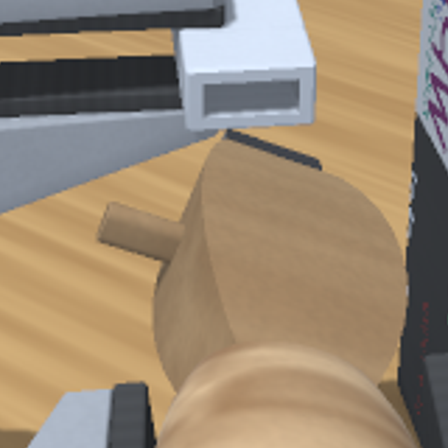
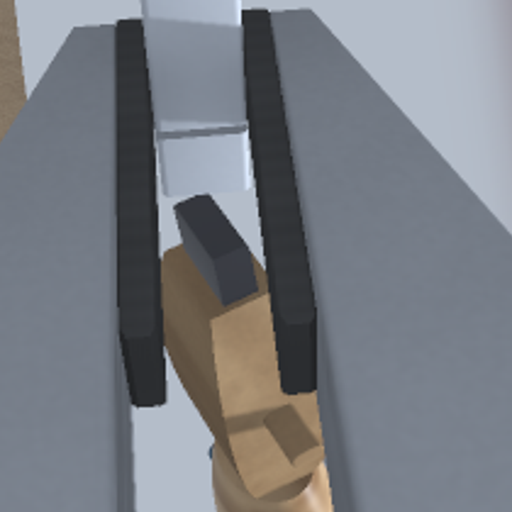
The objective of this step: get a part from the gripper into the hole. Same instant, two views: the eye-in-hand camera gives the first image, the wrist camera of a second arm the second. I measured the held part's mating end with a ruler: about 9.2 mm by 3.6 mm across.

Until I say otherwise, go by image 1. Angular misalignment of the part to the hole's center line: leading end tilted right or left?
right
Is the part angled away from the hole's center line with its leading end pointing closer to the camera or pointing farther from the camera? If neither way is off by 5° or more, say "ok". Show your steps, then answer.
If it were straight, the part would be seen about 35° from end-on
It's seen about 28° from end-on
Its tail end leans 35 - 28 = 7° closer to the camera, so its leading end points farther from the camera
Final answer: farther
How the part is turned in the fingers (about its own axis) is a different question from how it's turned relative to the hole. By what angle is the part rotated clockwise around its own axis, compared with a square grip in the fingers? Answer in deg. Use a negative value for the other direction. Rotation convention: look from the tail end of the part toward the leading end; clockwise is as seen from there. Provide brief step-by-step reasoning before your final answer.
Across its leading end, its midline runs from (221, 144) to (310, 174)
Square in the fingers, that would run from (218, 163) to (313, 154)
So it's rolled about 27° clockwise
Final answer: 27
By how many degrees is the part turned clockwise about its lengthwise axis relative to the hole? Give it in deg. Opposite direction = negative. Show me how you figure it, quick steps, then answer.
Across its leading end, its midline runs from (221, 144) to (310, 174)
Matched to the hole, that would run from (218, 160) to (313, 158)
So it's rolled about 22° clockwise
Final answer: 22
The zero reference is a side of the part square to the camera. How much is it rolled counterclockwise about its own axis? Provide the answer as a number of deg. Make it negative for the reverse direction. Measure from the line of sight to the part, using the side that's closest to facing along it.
-27
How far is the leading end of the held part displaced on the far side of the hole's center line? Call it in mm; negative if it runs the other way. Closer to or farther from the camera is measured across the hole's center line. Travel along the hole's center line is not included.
0.0
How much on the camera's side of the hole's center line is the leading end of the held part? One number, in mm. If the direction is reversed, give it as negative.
0.0
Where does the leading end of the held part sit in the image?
(265, 159)
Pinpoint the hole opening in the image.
(251, 98)
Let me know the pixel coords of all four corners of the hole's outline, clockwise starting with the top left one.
(202, 84), (300, 78), (299, 112), (203, 118)
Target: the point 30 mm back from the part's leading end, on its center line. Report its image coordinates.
(283, 349)
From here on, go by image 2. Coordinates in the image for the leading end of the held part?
(209, 224)
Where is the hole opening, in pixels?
(202, 143)
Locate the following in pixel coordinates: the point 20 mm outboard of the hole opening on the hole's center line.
(214, 287)
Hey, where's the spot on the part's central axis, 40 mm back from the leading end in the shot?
(268, 469)
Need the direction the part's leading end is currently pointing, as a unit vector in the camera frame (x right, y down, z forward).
[-0.14, -0.81, -0.57]
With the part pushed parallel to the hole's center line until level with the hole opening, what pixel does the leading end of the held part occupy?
(202, 142)
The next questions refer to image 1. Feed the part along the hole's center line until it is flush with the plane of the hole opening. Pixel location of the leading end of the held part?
(252, 98)
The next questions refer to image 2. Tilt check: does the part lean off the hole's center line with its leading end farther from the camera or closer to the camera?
farther
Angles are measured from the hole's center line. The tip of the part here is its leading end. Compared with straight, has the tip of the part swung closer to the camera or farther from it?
farther
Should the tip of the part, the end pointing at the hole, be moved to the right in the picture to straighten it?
Yes
